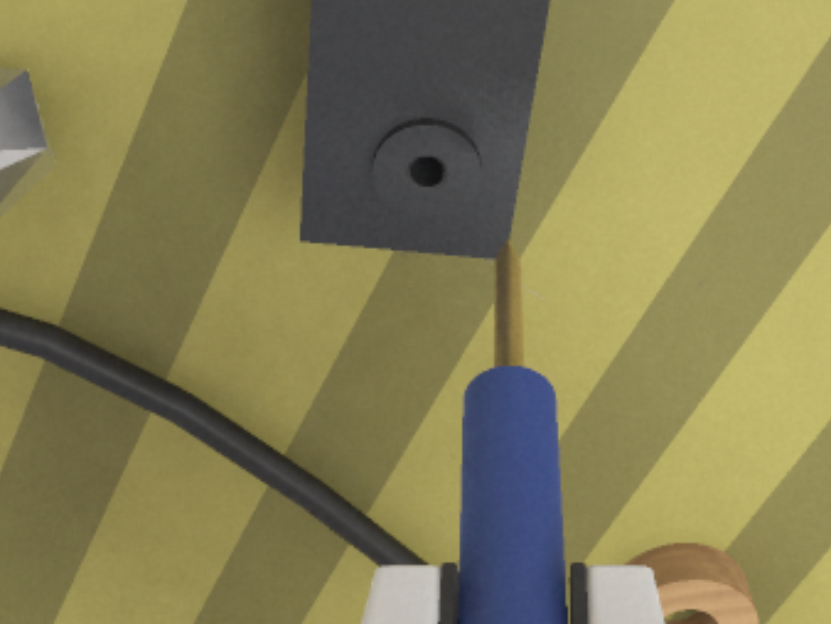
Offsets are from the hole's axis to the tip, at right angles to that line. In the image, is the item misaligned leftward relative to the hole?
No

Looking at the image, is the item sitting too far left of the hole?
No

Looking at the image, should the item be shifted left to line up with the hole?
Yes

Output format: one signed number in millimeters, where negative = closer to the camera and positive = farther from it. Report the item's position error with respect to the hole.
1.6

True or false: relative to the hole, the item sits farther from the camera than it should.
True

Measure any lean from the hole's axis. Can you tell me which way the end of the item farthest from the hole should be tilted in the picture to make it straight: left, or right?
Right

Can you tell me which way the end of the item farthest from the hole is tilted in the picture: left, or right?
Left

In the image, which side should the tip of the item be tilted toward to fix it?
Left

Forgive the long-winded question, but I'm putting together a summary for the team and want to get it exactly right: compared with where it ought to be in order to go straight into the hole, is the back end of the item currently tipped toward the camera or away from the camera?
Away

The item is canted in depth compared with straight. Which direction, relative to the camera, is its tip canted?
Toward the camera
